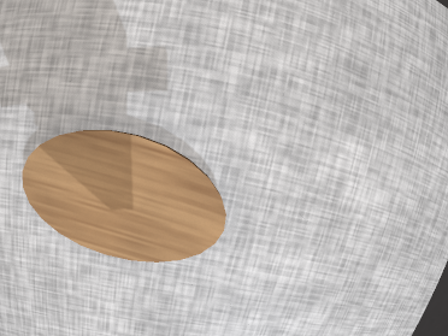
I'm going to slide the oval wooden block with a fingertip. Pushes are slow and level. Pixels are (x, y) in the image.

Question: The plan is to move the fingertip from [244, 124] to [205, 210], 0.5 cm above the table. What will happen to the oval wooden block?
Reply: It slides, and turns clockwise by about 20° (seen from above).
